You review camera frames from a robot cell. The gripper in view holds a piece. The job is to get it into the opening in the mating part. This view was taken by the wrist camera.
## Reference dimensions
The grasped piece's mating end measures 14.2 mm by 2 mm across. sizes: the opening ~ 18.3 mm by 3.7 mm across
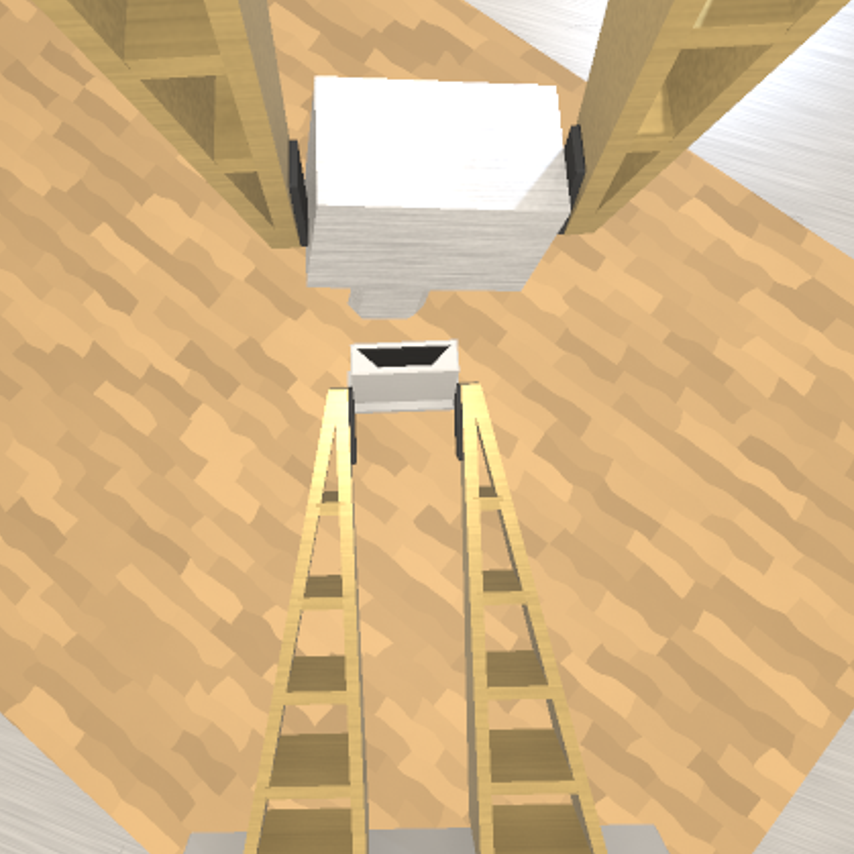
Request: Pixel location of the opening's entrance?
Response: (404, 356)

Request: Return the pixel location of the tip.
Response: (384, 314)

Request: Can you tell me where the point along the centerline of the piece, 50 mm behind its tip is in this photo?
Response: (434, 163)

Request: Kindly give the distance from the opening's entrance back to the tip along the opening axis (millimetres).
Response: 22.4 mm

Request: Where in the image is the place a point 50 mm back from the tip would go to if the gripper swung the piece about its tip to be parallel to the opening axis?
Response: (380, 166)

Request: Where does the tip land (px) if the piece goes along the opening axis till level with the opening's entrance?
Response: (385, 357)

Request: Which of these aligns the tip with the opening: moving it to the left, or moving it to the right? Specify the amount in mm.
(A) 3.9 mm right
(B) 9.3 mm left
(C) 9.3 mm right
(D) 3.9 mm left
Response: A

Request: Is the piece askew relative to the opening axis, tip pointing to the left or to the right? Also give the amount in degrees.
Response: Left, 8°

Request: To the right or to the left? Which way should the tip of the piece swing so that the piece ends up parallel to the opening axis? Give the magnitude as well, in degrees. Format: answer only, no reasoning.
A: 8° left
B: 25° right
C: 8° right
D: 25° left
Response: C
